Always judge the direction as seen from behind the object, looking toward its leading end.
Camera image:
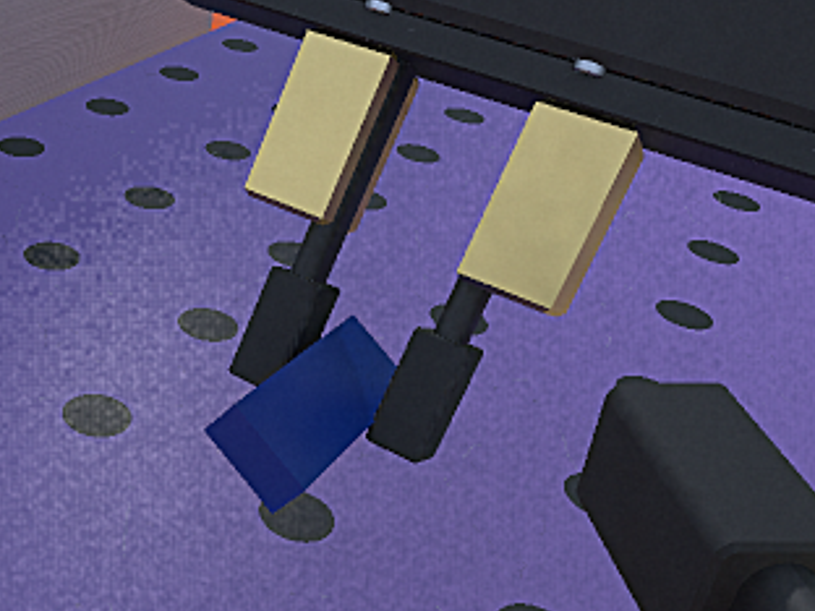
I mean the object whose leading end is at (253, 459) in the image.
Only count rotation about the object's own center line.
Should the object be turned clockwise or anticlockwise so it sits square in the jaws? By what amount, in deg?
30° clockwise
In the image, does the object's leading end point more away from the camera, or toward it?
toward
